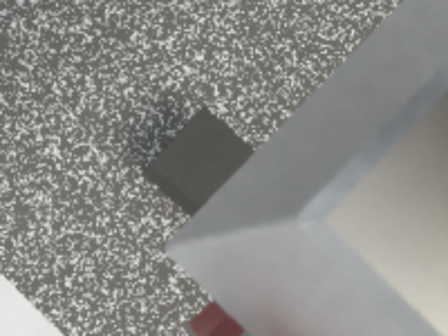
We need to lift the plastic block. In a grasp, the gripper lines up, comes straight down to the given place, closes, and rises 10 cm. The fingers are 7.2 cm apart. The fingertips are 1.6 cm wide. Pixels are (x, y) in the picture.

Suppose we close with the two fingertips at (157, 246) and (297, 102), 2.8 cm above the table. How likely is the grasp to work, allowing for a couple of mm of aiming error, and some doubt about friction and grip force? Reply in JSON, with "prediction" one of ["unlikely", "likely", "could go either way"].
{"prediction": "unlikely"}
